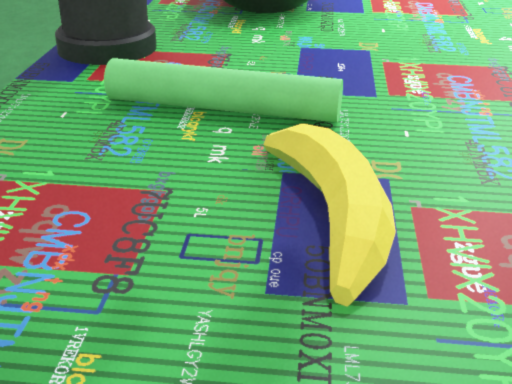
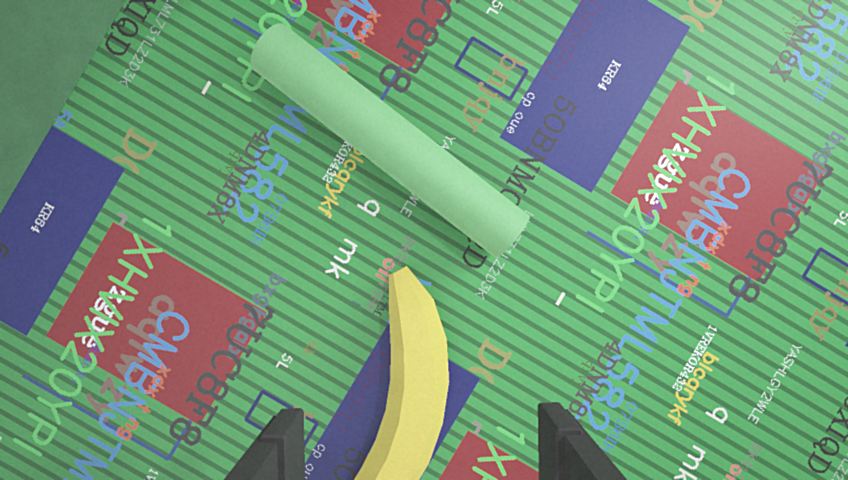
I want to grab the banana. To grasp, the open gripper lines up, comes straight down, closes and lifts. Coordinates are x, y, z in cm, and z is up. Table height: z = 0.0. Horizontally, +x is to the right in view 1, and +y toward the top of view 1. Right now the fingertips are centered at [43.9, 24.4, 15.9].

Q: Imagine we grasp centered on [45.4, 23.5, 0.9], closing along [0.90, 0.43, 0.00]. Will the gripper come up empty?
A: No
